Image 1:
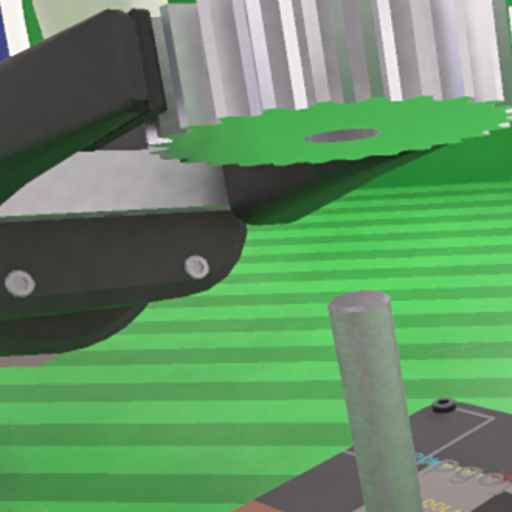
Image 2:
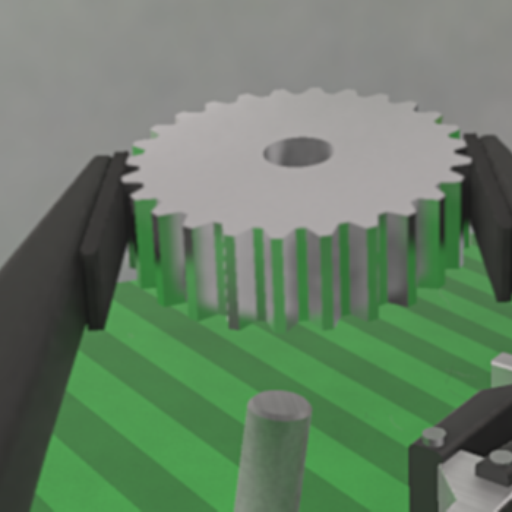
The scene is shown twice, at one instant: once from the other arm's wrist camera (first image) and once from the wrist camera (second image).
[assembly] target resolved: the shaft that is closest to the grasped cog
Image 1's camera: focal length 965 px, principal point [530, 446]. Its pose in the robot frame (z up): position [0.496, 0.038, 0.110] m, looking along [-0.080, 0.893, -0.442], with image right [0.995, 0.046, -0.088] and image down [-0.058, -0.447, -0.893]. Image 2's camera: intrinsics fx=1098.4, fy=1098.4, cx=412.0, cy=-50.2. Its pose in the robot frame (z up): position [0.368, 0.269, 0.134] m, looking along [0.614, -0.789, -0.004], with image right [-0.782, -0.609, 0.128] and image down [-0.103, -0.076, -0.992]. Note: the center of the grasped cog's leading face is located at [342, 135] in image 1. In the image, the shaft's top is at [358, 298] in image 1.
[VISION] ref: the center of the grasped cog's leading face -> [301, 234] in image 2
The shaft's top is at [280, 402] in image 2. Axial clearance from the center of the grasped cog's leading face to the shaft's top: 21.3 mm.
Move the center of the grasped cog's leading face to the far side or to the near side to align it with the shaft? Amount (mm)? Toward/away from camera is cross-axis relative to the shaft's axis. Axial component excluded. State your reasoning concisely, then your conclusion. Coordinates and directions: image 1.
Image 1: lower end at [342, 135], shaft at [358, 298]
Image 2: lower end at [301, 234], shaft at [280, 402]
Let g be the gap along the axis, d the offset away from image 1's camera, and s the offset to the right in image 1
s ≈ 1.5 mm
In image 1 it looks 19.6 mm out along the axis: 0.96 g + 0.28 d = 19.6
In image 2 it looks 20.9 mm out along the axis: 0.92 g - 0.35 d + 0.18 s = 20.9
Solving: g = 21.3 mm, d = -3.0 mm
Answer: far side, 3.0 mm
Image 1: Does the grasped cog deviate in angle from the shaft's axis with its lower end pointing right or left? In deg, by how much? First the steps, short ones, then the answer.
Lower end at [342, 135]
10 mm back along its center line: [329, 50]
If it were straight, that would be at [327, 48]
The difference has a component of 1.7 px right
At about 8.47 px/mm, that's 1.7 / 8.47 = 0.2 mm
Its back end leans asin(0.2 / 10) = 1° that way, so its lower end points left
Answer: left, 1°
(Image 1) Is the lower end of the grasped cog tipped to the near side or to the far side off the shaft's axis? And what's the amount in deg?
near side, 16°
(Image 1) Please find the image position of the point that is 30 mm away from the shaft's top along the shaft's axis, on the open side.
[316, 59]
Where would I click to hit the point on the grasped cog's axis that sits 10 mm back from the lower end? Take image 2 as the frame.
[299, 165]
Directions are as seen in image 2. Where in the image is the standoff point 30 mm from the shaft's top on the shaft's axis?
[309, 175]
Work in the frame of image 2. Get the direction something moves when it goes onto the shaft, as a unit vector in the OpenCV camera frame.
[-0.13, 0.99, 0.00]
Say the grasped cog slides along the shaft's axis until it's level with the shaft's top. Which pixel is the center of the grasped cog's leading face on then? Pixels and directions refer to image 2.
[281, 392]
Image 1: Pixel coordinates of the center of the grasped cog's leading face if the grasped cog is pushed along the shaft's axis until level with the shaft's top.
[370, 302]
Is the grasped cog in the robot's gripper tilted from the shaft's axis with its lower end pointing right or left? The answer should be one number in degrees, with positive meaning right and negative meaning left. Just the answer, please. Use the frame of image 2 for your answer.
8
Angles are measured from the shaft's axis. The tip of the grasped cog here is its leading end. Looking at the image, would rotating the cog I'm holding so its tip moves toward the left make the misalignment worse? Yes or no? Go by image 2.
No
